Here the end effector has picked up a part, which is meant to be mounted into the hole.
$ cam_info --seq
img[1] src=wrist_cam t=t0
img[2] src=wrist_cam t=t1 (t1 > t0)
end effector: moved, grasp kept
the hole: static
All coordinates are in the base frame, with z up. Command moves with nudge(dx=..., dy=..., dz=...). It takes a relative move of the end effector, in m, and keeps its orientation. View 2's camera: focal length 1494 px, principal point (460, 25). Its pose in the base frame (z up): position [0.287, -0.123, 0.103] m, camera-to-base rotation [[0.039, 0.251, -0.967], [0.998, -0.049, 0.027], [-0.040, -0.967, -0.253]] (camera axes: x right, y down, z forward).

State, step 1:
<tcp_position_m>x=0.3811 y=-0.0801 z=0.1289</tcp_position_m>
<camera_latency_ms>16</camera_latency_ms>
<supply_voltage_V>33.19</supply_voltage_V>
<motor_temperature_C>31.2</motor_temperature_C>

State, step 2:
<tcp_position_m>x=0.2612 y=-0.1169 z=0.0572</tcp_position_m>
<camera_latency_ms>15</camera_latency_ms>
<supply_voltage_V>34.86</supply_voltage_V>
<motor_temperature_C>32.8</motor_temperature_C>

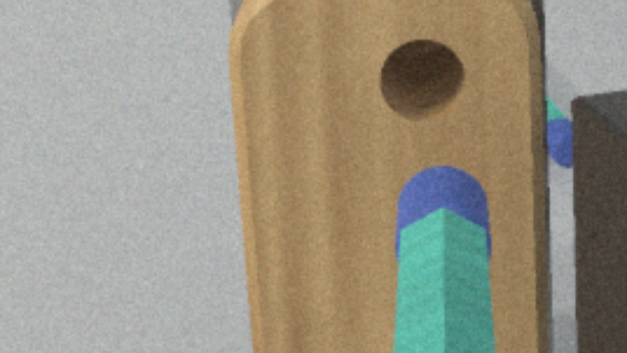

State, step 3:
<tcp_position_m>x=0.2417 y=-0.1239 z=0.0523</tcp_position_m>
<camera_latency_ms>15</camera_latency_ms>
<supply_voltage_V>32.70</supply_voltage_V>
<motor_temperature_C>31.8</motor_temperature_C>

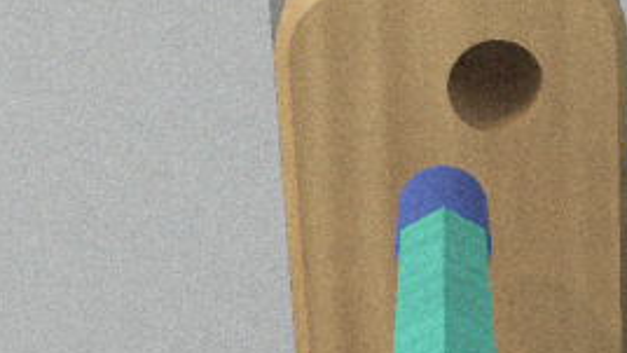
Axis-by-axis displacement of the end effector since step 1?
x=-0.1394 y=-0.0438 z=-0.0766
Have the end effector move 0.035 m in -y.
nudge(dx=0.0000, dy=-0.0350, dz=0.0000)
